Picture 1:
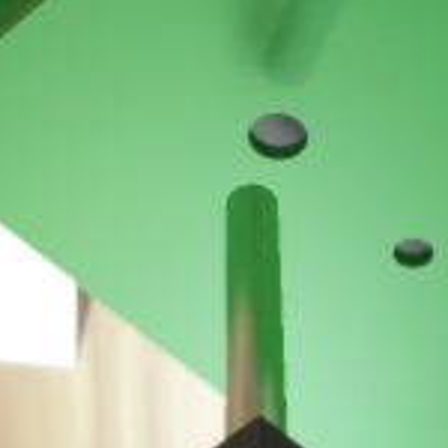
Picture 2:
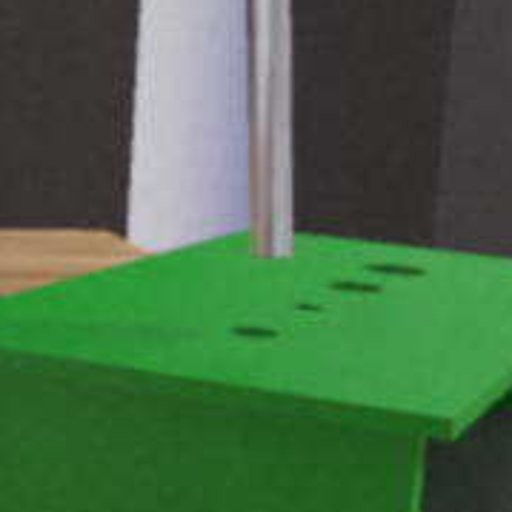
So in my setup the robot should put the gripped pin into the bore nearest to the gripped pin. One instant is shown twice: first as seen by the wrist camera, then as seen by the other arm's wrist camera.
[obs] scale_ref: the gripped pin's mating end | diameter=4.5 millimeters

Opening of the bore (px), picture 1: (278, 136)
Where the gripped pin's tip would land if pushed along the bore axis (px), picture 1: (258, 140)
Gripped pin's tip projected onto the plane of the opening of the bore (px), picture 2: (265, 335)
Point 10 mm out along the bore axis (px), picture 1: (272, 209)
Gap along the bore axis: 8.7 mm
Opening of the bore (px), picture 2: (253, 332)
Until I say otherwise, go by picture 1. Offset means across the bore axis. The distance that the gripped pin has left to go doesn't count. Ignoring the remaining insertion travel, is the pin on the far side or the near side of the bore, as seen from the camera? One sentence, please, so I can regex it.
It is on the far side.
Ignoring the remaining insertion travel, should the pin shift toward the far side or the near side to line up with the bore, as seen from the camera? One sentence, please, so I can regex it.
It should shift toward the near side.
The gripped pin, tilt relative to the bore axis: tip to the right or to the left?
Left
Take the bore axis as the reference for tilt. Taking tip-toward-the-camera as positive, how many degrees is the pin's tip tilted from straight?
-4 degrees
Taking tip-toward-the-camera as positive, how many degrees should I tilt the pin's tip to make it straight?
4 degrees
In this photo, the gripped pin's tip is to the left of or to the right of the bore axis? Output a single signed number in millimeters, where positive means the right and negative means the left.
-1.8
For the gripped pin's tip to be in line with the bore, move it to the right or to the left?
Right
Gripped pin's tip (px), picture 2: (271, 256)
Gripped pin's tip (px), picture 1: (252, 203)
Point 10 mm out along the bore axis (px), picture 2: (260, 242)
